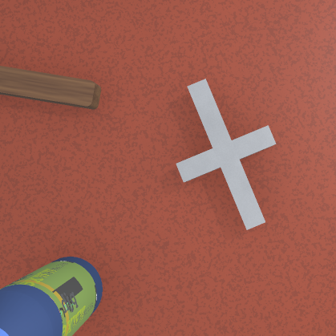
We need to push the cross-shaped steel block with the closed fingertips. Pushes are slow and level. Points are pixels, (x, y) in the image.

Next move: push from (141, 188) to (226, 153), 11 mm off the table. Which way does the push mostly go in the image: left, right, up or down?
right

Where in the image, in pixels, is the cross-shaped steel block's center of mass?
(226, 154)

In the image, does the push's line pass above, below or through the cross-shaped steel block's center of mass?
Through it

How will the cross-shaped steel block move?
It slides along with almost no turn.
